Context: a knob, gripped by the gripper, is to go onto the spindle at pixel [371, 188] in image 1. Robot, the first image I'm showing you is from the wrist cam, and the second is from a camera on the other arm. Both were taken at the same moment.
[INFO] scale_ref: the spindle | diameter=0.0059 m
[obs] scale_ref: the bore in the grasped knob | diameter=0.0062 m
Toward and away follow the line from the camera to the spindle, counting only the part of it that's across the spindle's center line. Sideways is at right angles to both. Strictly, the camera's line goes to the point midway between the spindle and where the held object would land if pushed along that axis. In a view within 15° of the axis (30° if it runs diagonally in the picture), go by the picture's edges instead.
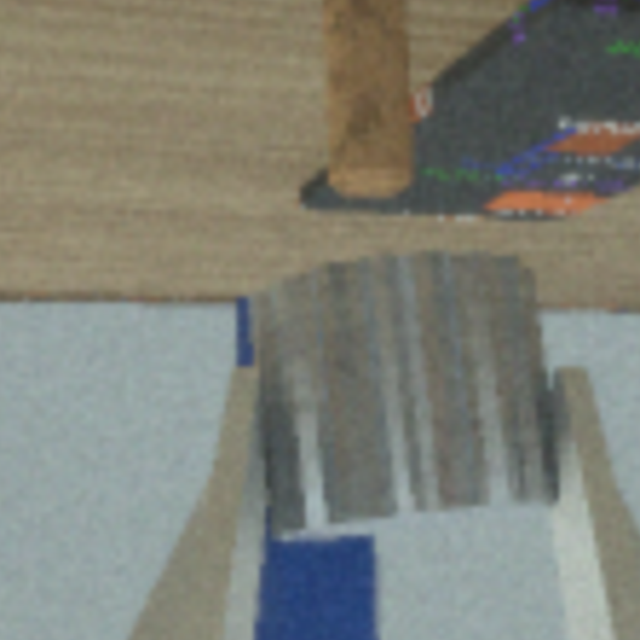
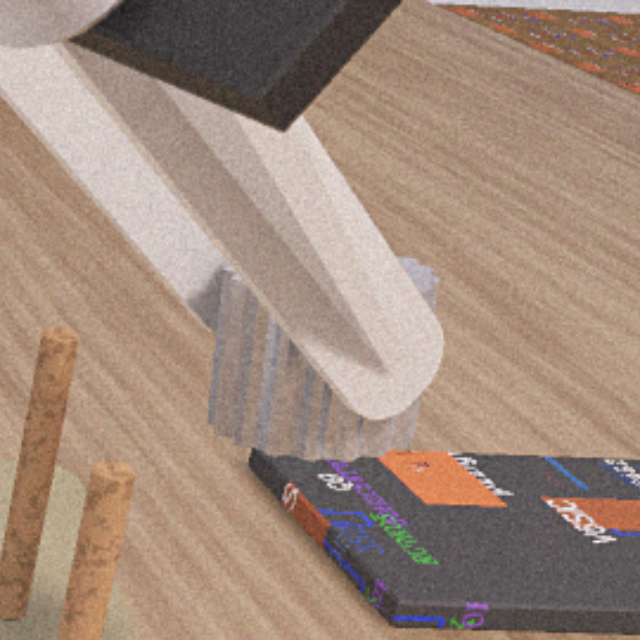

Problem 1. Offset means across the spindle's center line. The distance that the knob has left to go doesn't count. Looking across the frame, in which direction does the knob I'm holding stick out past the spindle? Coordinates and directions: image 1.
To the right.

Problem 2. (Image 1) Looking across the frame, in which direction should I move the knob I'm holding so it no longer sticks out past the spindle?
To the left.

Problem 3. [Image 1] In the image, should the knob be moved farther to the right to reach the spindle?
No

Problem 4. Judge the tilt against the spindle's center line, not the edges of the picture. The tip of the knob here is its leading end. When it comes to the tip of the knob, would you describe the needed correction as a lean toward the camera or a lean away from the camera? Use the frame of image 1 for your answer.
Toward

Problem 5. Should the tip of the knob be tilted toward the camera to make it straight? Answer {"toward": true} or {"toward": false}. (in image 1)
{"toward": true}

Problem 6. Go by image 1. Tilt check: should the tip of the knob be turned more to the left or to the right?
right

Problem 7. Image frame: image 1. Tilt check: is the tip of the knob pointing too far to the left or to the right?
left

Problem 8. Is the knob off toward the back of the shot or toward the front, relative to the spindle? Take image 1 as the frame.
Toward the back
